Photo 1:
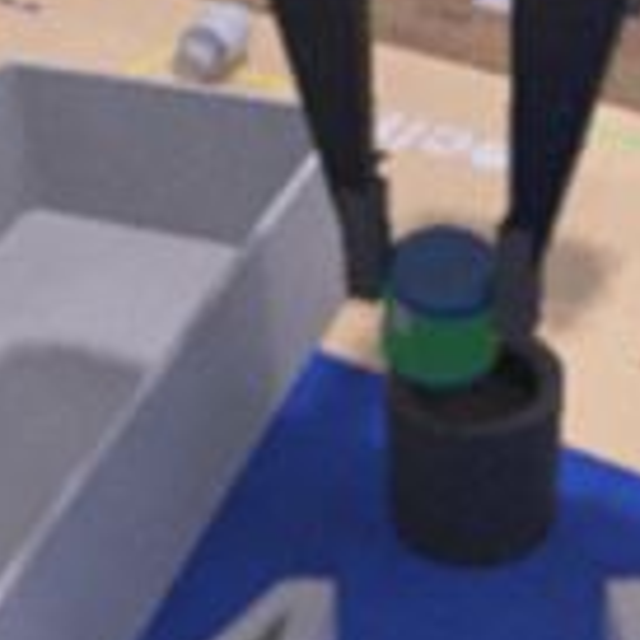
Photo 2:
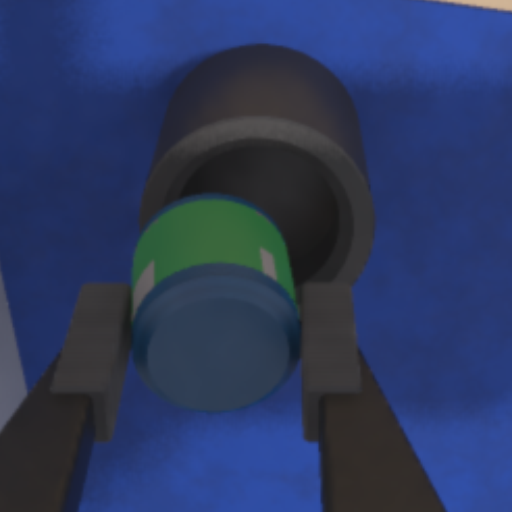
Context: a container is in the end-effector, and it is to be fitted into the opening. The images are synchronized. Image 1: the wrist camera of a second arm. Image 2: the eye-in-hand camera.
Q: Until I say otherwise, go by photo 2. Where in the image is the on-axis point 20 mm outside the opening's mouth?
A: [253, 291]
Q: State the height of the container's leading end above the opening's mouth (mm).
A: 3.9
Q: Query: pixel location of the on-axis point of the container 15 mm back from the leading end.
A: [214, 311]
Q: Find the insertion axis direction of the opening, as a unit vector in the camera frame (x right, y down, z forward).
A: [0.00, -0.43, 0.90]
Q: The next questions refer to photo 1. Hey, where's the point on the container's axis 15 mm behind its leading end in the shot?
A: [443, 297]
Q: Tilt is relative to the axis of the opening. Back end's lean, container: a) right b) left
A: a
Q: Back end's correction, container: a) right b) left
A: b
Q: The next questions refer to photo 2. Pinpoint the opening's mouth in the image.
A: [257, 228]
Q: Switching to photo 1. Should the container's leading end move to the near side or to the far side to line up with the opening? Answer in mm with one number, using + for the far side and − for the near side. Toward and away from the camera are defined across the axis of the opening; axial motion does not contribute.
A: -0.5
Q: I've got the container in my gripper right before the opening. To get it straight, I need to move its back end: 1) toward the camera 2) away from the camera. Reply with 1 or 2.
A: 2
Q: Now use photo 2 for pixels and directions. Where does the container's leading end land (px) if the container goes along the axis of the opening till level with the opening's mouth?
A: [211, 241]
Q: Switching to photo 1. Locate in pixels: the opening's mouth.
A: [475, 372]
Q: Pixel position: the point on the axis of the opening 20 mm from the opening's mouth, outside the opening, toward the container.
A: [477, 288]
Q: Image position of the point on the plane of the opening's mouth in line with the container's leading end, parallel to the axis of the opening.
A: [438, 370]
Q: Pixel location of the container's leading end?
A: [438, 354]
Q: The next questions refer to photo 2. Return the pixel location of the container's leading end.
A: [209, 253]
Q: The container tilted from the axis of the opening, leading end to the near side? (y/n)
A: Yes
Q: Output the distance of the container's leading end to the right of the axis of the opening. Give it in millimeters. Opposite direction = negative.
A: -6.6
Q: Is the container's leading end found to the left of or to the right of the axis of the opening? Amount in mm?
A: 6.6 mm left
